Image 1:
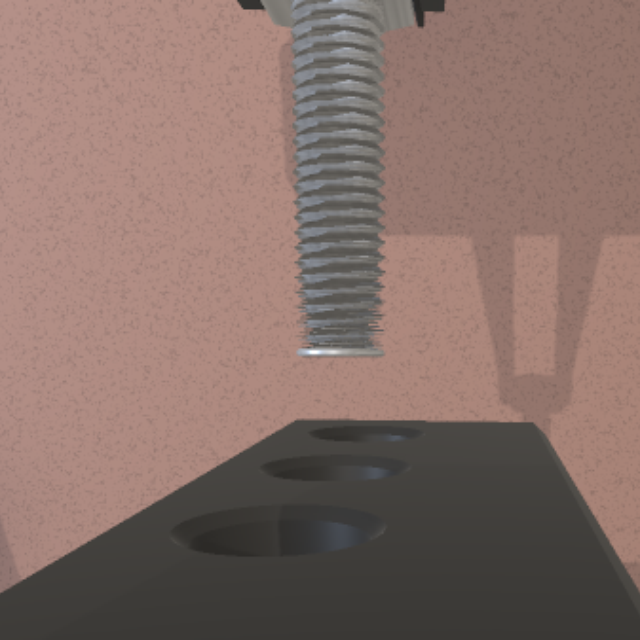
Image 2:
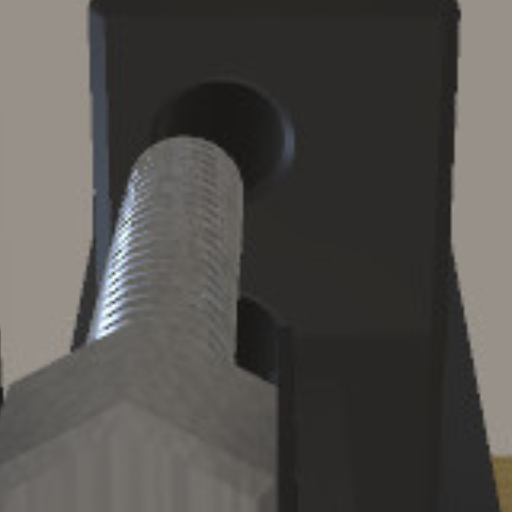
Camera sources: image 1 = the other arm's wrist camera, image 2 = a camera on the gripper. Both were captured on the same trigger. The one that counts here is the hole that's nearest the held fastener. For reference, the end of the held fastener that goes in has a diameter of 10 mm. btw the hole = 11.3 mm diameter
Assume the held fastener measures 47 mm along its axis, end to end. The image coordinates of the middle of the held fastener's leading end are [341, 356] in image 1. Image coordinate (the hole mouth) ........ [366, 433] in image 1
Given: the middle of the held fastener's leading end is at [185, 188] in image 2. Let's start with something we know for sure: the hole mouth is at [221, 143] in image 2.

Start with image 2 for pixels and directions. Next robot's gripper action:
Tilt the held fastener's back end 3 degrees to the far side, pivoting on its tip. Move the held fastener 2.7 mm right. Then slide it straight in.
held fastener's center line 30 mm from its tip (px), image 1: [338, 75]
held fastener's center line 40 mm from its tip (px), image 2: [139, 487]
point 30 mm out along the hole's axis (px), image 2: [207, 336]
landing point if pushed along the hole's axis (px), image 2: [191, 143]
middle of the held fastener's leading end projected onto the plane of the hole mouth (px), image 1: [342, 432]
